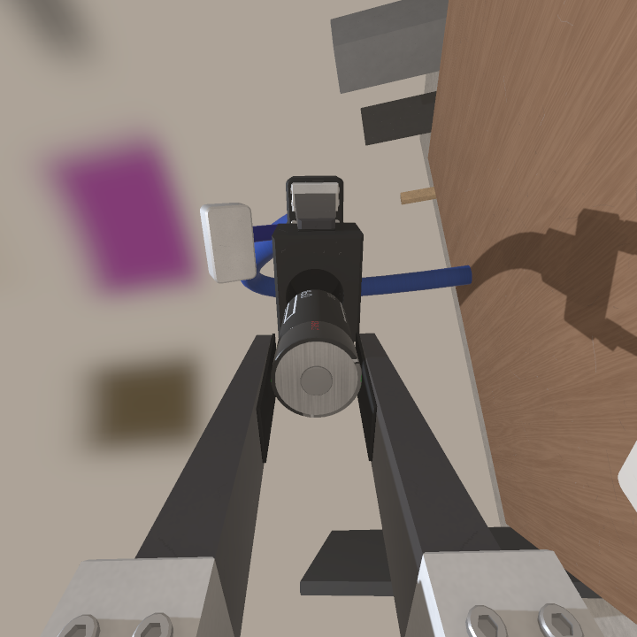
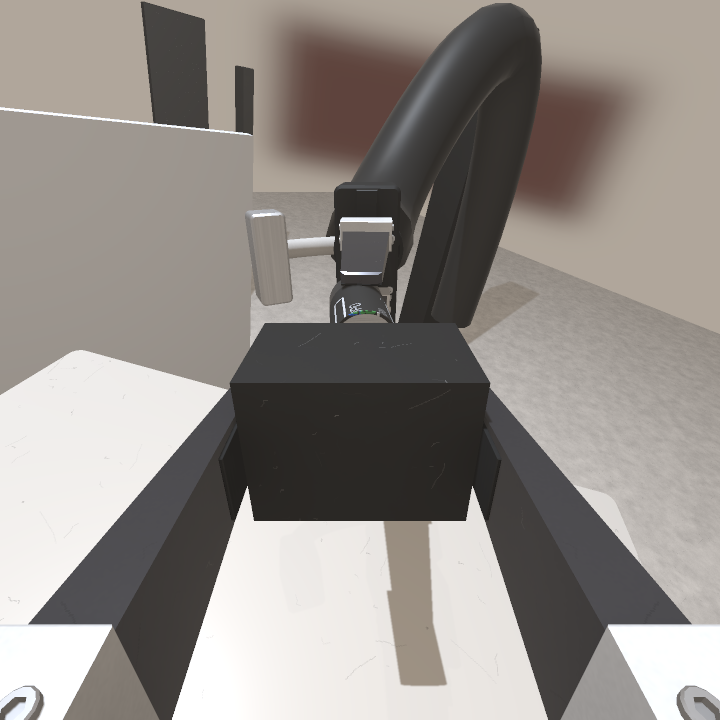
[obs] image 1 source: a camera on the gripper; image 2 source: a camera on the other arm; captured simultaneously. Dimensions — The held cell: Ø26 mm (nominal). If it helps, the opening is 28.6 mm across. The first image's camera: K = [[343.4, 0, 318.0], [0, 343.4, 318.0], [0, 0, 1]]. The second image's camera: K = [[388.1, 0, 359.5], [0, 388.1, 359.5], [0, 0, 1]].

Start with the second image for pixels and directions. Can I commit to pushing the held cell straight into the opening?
No. Tilt the held cell's rear end 5° to the right, pivoting on its tip. Then slide it straight in.

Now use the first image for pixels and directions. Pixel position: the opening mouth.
(314,297)

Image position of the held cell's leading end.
(314,319)

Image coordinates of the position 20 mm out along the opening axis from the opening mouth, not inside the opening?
(315,313)

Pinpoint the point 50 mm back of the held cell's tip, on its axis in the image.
(316,379)

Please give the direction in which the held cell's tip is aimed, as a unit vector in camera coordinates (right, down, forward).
[-0.02, -0.34, 0.94]

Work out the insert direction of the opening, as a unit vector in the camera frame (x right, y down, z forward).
[-0.02, -0.41, 0.91]

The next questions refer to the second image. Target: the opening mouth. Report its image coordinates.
(365,377)

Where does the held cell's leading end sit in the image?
(365,343)

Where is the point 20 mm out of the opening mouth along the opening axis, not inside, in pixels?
(365,350)

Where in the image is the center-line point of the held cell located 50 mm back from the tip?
(355,301)

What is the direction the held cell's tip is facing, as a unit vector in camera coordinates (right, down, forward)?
[0.08, 0.45, -0.89]

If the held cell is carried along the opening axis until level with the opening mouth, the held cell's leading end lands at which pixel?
(366,377)

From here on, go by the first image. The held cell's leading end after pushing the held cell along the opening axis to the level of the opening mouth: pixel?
(314,297)
